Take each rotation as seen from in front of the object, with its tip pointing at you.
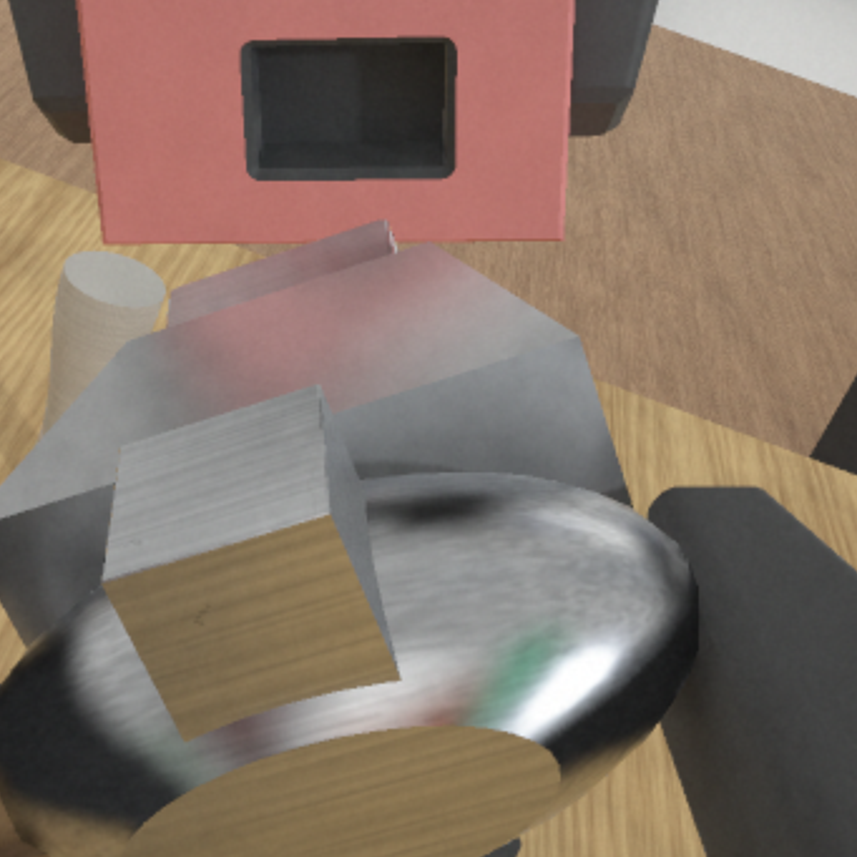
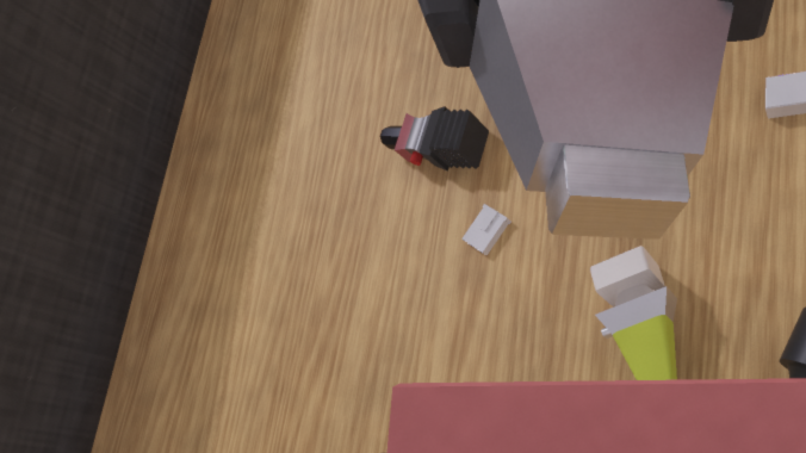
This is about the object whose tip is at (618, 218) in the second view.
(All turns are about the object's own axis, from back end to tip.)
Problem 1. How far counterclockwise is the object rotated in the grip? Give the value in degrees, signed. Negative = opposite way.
-19
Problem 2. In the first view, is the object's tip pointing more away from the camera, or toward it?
Away
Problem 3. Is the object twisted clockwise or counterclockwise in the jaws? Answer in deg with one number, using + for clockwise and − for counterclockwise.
+19
